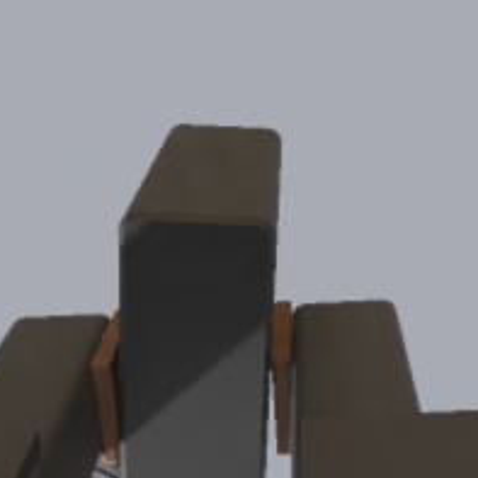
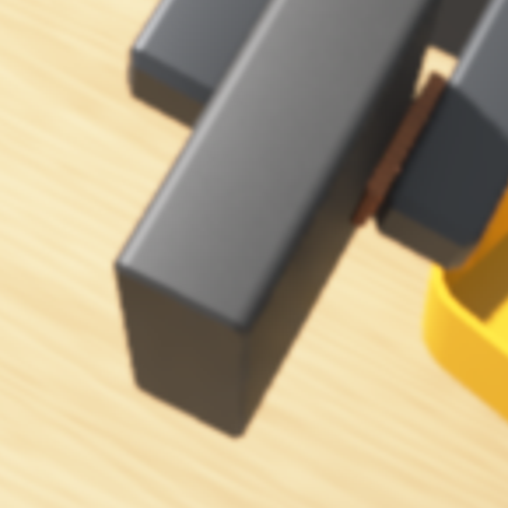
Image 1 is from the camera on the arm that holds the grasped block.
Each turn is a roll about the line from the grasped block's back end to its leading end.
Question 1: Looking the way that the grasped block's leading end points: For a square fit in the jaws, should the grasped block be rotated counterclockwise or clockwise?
Counterclockwise
